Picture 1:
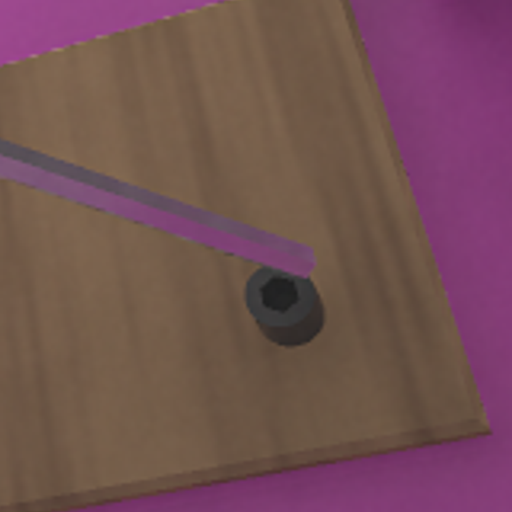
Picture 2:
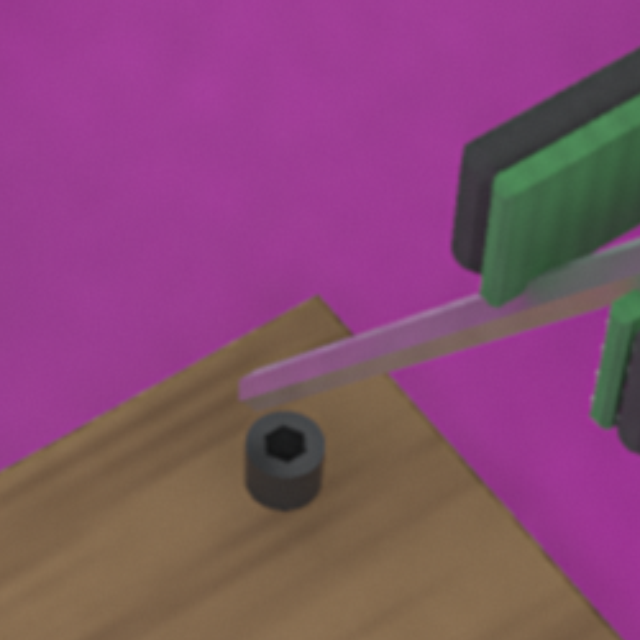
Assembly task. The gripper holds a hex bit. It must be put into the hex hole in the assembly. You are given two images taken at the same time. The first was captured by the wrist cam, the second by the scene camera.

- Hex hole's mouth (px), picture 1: (279, 294)
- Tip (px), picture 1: (304, 262)
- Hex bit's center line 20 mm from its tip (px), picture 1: (135, 204)
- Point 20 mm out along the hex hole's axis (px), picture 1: (228, 200)
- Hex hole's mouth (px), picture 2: (285, 443)
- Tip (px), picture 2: (256, 391)
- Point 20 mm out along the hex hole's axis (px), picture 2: (294, 290)
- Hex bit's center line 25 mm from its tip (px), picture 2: (365, 355)
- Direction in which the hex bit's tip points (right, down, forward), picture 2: [-0.37, -0.01, 0.93]
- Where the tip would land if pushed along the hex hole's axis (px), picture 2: (255, 419)
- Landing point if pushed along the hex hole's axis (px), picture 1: (312, 280)
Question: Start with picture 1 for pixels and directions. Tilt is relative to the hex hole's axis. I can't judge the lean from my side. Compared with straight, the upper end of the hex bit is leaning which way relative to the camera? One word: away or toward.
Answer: away
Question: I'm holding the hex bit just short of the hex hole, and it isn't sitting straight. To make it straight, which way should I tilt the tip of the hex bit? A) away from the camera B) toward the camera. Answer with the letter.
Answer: A
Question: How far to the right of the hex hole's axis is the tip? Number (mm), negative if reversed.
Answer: 3.3
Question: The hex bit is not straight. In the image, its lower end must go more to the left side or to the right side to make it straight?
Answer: left
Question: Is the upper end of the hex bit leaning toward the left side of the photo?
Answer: Yes
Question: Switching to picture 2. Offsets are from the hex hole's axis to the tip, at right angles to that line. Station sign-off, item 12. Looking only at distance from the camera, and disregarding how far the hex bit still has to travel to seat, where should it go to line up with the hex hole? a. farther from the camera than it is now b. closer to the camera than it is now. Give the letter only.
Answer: b
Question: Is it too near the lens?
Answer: No
